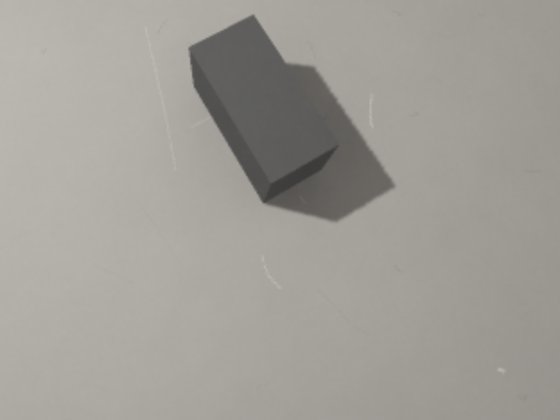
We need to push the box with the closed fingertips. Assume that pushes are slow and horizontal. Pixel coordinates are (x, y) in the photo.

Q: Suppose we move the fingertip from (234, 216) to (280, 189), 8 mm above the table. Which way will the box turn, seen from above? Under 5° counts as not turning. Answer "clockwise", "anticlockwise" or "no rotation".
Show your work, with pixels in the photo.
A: In the photo, it goes mostly right.
The center of mass is at (258, 112). Projected to the push's height, it's at (256, 122).
The push's line passes below the center of mass.
Pushing right, below the center of mass, turns it counterclockwise.
Answer: anticlockwise
